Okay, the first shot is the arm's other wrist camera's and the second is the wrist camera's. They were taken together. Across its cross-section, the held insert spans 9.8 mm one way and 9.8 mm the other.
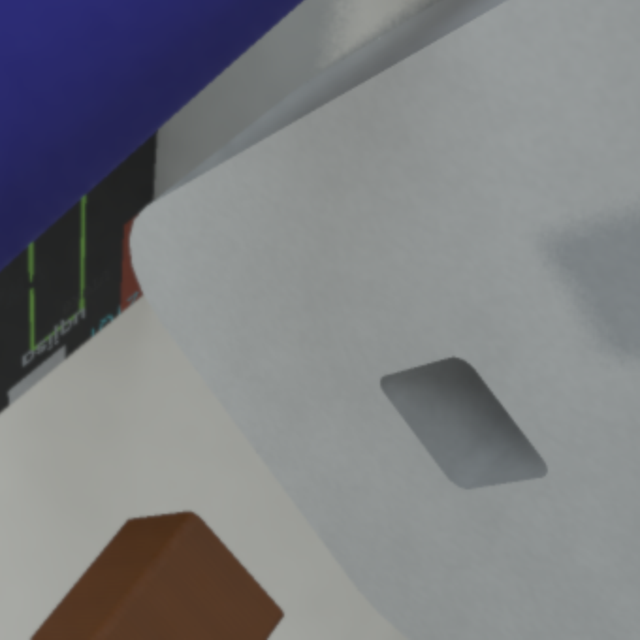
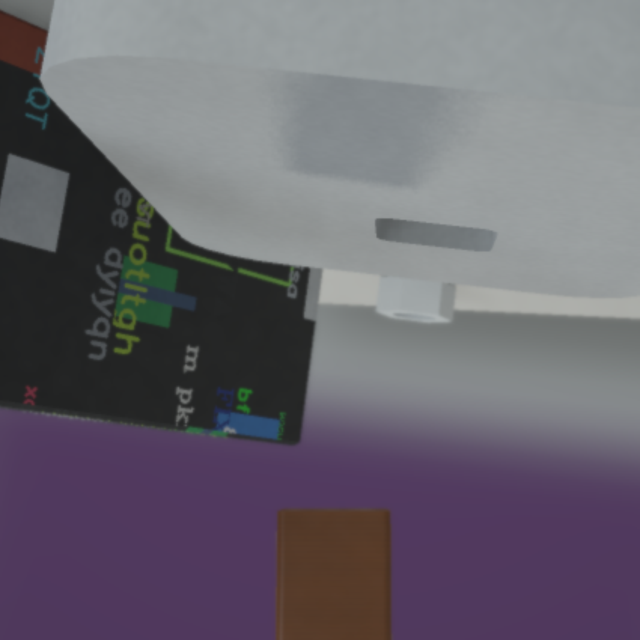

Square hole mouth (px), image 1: (460, 424)
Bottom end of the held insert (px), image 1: (202, 566)
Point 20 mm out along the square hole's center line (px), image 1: (303, 587)
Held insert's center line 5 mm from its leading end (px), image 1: (162, 618)
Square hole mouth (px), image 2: (434, 235)
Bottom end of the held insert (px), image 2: (334, 509)
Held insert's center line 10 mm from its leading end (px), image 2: (334, 628)
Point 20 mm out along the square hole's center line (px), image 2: (410, 453)
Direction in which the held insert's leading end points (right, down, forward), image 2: [0.00, -0.98, 0.22]
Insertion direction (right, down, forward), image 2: [0.12, -0.97, 0.21]
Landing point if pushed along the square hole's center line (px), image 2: (369, 227)
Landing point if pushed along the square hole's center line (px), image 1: (413, 360)

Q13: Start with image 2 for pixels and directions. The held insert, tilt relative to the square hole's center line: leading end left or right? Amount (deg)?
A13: Left, 7.1°

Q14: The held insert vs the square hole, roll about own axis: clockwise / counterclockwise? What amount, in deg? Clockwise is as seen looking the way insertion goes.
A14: Clockwise, 2.2°

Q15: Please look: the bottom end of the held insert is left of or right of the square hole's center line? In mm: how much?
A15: Left, 6.1 mm

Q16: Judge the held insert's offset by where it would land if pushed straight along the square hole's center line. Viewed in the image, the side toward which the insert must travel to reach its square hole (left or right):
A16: Right

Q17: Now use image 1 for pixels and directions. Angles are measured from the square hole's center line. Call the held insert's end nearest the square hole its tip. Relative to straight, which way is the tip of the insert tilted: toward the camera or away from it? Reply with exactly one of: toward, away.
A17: toward
